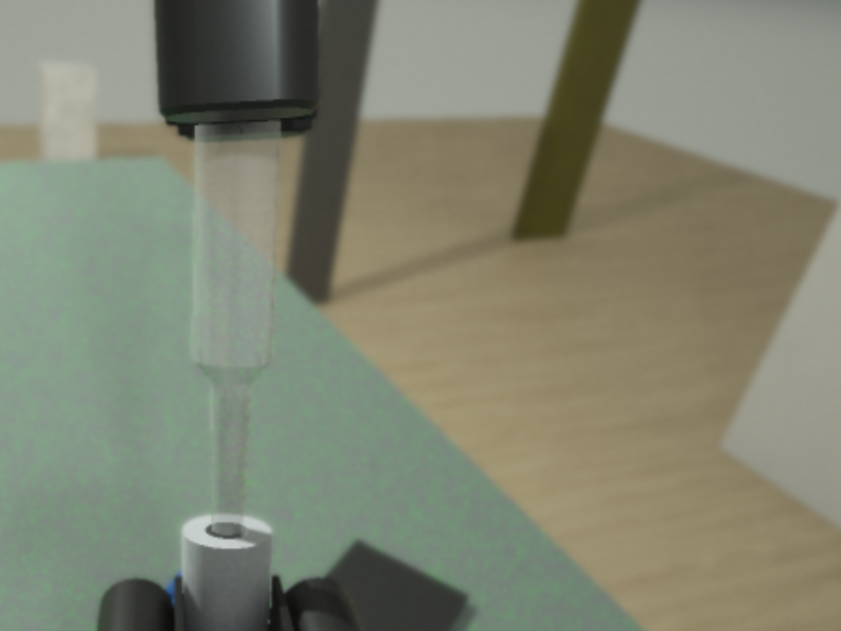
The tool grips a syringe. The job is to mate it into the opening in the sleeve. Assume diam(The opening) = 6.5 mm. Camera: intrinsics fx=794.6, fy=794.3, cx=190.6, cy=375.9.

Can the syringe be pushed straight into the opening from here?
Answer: Yes. It's lined up and straight, so slide it straight in.
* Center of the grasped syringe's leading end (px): (227, 529)
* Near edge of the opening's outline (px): (226, 539)
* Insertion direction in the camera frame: [-0.01, 0.98, 0.19]
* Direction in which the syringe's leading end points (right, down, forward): [-0.02, 0.98, 0.19]
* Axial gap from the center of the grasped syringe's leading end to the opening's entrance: 0.02 cm
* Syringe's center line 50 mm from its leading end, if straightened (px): (235, 173)
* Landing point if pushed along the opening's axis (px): (227, 530)
